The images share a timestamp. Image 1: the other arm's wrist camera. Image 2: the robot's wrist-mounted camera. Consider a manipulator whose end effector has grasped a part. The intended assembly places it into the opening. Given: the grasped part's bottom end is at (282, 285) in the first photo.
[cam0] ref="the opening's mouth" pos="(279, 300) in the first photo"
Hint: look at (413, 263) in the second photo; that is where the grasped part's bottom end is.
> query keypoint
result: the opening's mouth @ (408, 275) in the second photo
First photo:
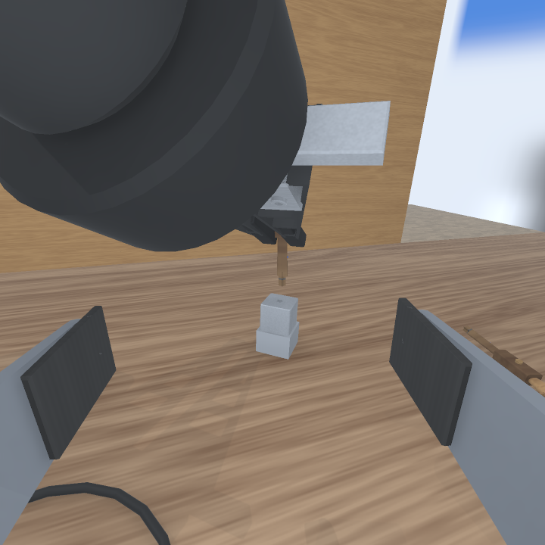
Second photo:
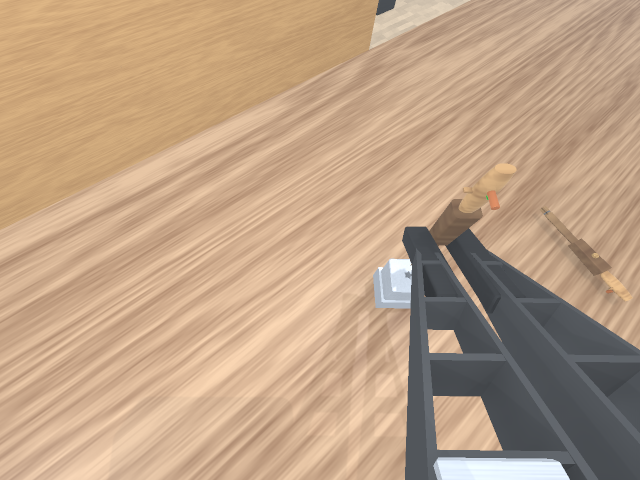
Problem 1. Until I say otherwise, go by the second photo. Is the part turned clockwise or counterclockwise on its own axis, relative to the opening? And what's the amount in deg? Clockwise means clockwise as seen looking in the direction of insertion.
Hard to tell from this view: probably between 4° clockwise and 26° counterclockwise. I'd look again from closer, or from another side.
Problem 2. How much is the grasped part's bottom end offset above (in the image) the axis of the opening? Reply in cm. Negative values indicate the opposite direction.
0.28
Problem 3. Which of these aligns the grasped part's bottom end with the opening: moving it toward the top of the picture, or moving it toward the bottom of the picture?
Down
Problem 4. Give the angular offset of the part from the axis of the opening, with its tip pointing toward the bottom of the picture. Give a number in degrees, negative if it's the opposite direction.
-2
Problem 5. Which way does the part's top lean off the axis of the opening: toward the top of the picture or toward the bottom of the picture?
Down
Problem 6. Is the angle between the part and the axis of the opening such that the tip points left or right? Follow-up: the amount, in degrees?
Right, 2°
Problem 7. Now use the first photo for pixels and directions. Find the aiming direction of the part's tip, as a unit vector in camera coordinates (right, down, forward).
[0.02, 0.93, 0.37]
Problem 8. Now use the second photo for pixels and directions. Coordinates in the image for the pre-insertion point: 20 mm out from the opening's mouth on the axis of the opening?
(424, 259)
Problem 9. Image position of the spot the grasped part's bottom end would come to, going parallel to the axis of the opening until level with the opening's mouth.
(407, 269)
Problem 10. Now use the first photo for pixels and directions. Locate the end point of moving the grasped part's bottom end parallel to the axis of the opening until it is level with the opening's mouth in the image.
(281, 299)
